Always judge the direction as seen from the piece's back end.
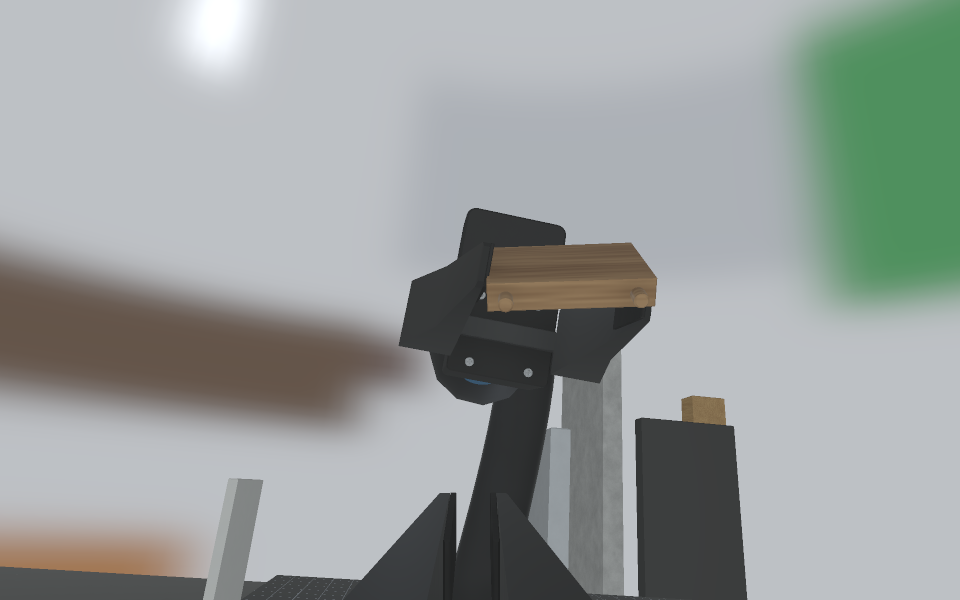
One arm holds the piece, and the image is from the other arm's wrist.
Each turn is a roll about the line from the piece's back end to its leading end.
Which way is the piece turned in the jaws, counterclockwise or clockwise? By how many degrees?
15° clockwise

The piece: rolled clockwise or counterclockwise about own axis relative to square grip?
clockwise
